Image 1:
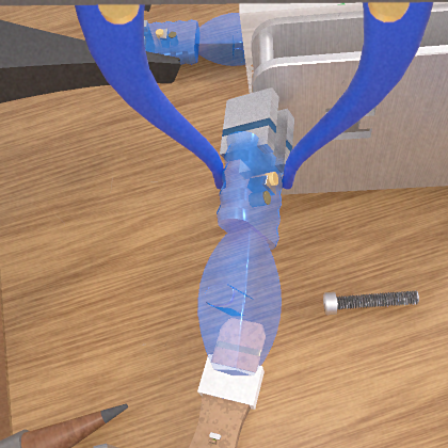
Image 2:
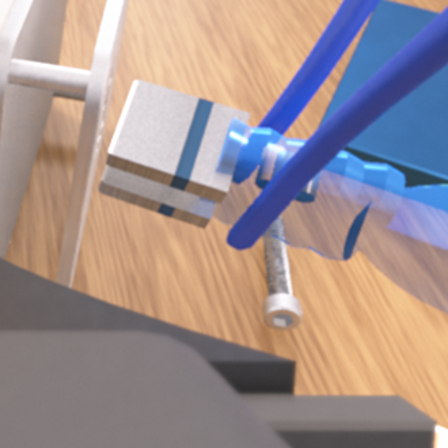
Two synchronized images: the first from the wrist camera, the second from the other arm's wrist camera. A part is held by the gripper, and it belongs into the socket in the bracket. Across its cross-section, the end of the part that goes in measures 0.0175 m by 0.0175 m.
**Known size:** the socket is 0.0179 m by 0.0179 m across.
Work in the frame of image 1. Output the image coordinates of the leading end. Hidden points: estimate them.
x=261, y=107
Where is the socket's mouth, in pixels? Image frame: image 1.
x=349, y=123
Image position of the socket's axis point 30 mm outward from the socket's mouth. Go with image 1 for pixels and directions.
x=356, y=191
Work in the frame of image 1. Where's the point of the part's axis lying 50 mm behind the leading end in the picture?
x=247, y=240
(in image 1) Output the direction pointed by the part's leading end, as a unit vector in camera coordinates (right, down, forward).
[0.09, -0.93, 0.35]
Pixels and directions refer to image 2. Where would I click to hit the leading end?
x=116, y=137
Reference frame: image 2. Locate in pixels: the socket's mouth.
x=104, y=108
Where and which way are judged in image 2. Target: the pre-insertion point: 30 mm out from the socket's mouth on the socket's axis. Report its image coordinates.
x=233, y=130
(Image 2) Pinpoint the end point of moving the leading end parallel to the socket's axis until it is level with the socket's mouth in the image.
x=97, y=133
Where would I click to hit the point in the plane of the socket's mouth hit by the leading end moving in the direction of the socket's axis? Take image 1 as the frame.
x=261, y=99
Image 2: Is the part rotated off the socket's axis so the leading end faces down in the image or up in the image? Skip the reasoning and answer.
Up
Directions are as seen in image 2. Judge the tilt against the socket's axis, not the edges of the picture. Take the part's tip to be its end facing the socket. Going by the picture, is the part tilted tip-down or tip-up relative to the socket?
tip-up
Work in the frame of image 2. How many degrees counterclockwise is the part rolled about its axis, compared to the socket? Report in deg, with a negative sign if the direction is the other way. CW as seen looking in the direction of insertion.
23.6
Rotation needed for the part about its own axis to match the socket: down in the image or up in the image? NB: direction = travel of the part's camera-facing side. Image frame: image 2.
Up
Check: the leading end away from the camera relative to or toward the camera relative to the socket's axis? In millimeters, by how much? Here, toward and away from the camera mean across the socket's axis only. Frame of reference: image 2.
Toward, 35.0 mm
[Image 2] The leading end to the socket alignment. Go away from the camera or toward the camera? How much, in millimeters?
Away, 35.0 mm
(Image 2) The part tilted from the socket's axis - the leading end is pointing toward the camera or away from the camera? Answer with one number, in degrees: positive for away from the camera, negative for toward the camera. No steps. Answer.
2.1
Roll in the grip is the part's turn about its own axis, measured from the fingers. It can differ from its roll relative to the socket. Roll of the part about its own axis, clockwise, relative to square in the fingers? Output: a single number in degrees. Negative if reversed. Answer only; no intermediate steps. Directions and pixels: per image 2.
-28.5
